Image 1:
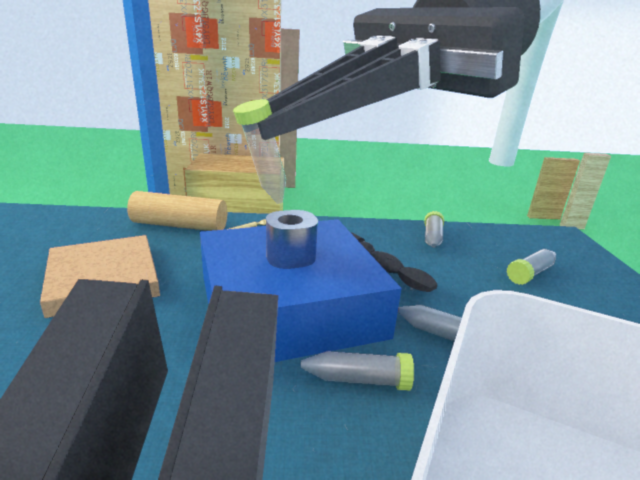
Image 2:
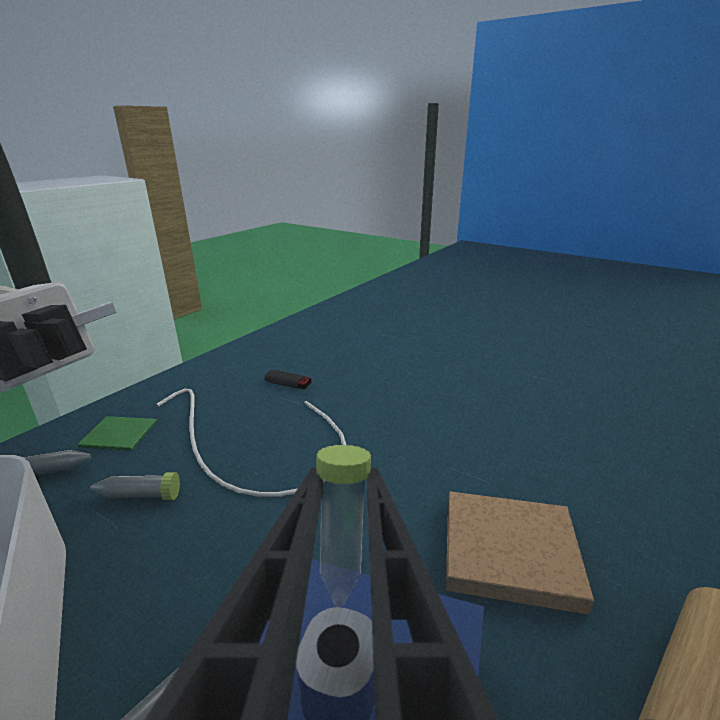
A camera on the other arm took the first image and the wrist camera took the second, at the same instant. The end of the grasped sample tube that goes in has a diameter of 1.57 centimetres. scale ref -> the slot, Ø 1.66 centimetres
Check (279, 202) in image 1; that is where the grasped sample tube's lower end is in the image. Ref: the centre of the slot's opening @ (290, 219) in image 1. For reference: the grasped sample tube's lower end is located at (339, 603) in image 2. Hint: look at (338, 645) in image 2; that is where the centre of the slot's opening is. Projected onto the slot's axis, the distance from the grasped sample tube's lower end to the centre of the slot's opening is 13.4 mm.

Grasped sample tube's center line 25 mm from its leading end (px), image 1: (268, 165)
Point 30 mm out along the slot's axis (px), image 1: (291, 174)
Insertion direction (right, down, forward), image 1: [-0.05, 0.89, 0.44]
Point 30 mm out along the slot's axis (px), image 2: (335, 594)
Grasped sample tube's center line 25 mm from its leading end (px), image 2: (341, 544)
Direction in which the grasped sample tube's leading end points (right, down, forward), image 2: [-0.03, 0.98, 0.19]
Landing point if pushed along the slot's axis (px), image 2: (340, 624)
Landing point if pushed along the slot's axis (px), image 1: (279, 221)

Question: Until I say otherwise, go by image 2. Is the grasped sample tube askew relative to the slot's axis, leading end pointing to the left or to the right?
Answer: Left

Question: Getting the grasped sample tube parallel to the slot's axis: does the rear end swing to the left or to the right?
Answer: Left

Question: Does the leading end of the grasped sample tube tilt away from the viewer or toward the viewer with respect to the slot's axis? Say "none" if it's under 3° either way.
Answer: Toward

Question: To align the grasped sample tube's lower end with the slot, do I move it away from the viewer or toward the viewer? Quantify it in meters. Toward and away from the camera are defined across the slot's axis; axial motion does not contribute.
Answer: Toward, 0.0080 m

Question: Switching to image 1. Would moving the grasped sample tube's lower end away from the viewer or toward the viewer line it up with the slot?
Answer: Away

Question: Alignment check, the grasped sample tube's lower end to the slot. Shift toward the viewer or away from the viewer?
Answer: Away
